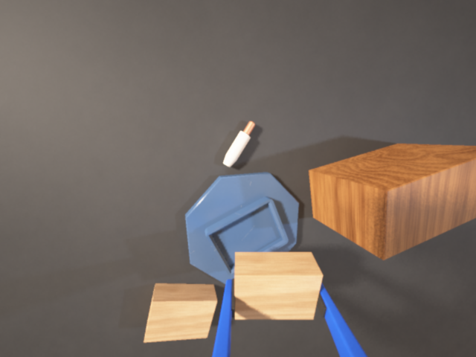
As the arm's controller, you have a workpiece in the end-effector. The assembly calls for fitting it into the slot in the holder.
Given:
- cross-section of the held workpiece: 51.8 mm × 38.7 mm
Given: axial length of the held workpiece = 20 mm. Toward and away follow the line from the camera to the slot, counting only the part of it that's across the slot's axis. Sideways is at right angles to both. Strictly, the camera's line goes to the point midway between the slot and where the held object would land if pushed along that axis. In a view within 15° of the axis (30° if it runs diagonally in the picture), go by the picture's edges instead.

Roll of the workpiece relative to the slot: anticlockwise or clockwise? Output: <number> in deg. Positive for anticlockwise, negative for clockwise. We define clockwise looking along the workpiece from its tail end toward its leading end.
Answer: -22.8

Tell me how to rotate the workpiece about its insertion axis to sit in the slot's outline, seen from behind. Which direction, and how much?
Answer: Counterclockwise, 22.8 degrees

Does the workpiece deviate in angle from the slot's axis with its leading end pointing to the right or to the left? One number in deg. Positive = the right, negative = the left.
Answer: 17.8

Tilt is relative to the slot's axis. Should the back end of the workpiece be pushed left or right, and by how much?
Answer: Right, 17.8°

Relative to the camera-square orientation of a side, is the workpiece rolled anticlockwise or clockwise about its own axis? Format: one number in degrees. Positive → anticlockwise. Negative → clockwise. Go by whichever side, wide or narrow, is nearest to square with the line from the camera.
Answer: -12.1

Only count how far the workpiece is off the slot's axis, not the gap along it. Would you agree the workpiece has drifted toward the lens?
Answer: No
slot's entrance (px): [250, 238]
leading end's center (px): [271, 273]
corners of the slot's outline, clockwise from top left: [211, 235], [269, 204], [284, 240], [232, 271]
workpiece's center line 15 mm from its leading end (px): [275, 291]
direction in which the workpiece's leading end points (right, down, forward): [0.00, -0.38, 0.93]
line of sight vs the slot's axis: 35.5 deg
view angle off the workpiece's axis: 47.1 deg
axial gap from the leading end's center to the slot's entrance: 30.6 mm
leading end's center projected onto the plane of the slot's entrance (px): [255, 250]
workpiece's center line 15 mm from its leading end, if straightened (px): [281, 288]
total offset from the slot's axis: 13.0 mm
